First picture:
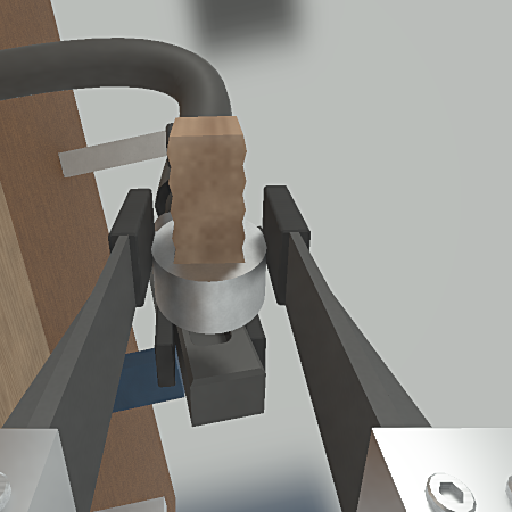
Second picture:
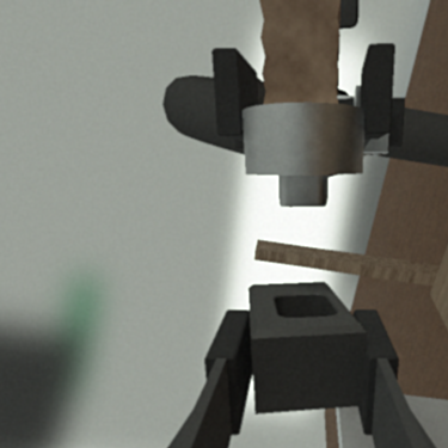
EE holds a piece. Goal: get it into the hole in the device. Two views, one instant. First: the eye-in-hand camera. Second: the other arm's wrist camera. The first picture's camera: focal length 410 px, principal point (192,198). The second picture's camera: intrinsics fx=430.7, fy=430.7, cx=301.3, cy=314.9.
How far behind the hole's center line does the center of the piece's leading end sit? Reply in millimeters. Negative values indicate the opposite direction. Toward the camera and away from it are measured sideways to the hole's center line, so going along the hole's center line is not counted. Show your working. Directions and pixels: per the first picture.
The first picture: tip at (210,310), hole at (207,324)
The second picture: tip at (304,204), hole at (304,304)
Let g be the gap along the axis, d the offset away from the first picture's camera, and s the offset to the right in the first picture
s ≈ 1.2 mm
In the first picture it looks 4.7 mm out along the axis: 0.76 g + 0.65 d = 4.7
In the second picture it looks 32.8 mm out along the axis: 0.96 g - 0.28 d + 0.02 s = 32.8
Solving: g = 27.0 mm, d = -24.4 mm
Answer: -24.4
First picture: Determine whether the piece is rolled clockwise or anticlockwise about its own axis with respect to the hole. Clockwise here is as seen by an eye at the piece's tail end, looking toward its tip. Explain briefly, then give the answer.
Across its tip, its midline runs from (189,310) to (230,309)
Matched to the hole, that would run from (189,313) to (230,307)
So it's rolled about 12° clockwise
Answer: Clockwise
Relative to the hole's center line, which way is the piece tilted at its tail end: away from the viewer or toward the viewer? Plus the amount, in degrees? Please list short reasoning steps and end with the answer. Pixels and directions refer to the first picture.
Tip at (210,310)
50 mm back along its center line: (207,175)
If it were straight, that would be at (207,177)
The difference has a component of 1.5 px away from the viewer
At about 1.17 px/mm, that's 1.5 / 1.17 = 1.3 mm
Its tail end leans asin(1.3 / 50) = 1° that way, so its tip points toward the viewer
Answer: Away, 1 degree
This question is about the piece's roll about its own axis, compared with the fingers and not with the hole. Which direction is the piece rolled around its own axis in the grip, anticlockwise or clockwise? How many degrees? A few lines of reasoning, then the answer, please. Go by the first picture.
Across its tip, its midline runs from (189,310) to (230,309)
Square in the fingers, that would run from (189,310) to (230,309)
So it's rolled about 0°
Answer: 0 degrees
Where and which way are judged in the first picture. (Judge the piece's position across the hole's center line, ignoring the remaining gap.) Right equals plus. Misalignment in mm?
1.2 mm
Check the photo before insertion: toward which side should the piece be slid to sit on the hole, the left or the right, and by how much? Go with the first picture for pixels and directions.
The left, 1.2 mm
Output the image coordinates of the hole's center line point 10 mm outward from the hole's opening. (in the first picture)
(206,305)
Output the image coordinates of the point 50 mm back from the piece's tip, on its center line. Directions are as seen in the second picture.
(303,26)
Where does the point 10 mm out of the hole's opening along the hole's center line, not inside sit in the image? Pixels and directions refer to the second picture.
(303,270)
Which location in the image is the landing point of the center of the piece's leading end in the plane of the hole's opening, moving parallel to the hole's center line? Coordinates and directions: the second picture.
(305,284)
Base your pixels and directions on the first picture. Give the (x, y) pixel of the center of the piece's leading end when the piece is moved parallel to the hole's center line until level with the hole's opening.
(211,367)
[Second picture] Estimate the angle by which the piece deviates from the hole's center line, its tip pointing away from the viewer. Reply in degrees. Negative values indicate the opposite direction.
1
